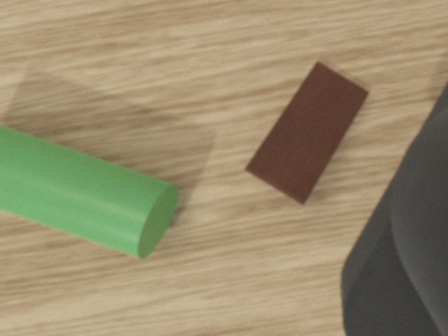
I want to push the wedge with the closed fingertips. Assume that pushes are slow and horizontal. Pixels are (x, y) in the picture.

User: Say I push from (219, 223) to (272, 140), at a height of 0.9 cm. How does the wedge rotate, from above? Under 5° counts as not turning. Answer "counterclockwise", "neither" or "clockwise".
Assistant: clockwise
